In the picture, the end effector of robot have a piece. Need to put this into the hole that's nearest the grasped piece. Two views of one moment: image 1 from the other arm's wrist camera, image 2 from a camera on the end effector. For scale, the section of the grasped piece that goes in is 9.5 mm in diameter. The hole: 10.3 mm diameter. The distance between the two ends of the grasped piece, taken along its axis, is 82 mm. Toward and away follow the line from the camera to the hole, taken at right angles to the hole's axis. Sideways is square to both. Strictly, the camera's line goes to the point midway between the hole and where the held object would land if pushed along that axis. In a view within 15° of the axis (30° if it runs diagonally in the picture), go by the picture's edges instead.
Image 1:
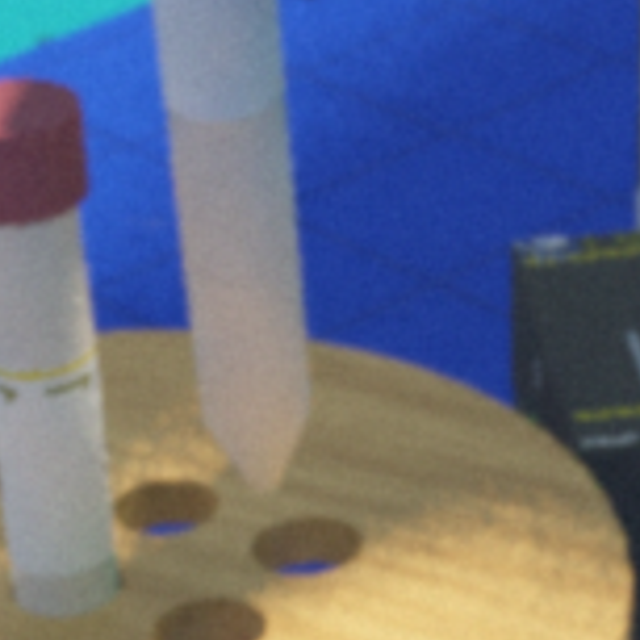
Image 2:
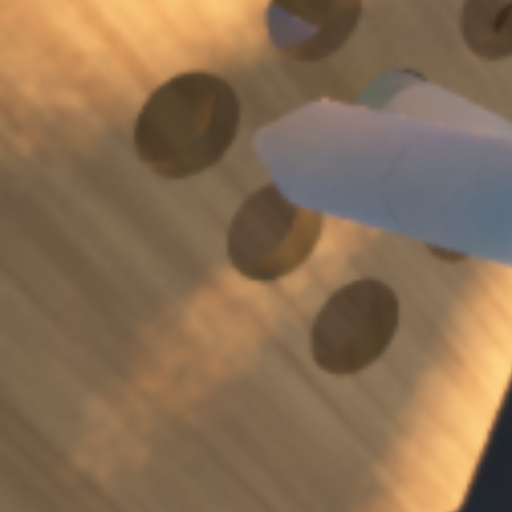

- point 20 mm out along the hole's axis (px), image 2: [297, 193]
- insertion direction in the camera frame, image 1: [0.10, 0.78, 0.62]
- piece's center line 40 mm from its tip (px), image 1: [224, 94]
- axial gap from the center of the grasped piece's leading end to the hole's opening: 7.4 mm
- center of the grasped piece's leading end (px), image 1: [264, 484]
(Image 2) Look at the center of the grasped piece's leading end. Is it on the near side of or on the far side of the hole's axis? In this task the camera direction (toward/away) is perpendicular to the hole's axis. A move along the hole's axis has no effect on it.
far side
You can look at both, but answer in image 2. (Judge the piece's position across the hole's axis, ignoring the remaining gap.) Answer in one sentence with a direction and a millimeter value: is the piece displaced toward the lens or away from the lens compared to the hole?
It is displaced 2.8 mm away from the lens.
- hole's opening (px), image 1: [306, 545]
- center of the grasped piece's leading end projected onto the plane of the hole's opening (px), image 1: [269, 555]
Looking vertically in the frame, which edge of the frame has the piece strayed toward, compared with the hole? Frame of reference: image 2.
The top edge
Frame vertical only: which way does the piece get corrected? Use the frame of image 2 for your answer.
Toward the bottom
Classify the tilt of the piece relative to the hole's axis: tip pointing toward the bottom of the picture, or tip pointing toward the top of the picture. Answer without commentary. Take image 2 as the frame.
down
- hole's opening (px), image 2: [188, 124]
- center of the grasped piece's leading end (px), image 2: [264, 140]
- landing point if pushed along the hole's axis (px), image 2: [225, 116]
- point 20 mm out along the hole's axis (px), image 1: [294, 348]
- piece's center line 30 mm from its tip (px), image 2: [472, 192]
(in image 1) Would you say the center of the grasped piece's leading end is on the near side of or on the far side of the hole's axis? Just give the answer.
near side
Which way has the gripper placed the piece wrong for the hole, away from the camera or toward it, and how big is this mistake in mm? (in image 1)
Toward the camera, 1.3 mm.
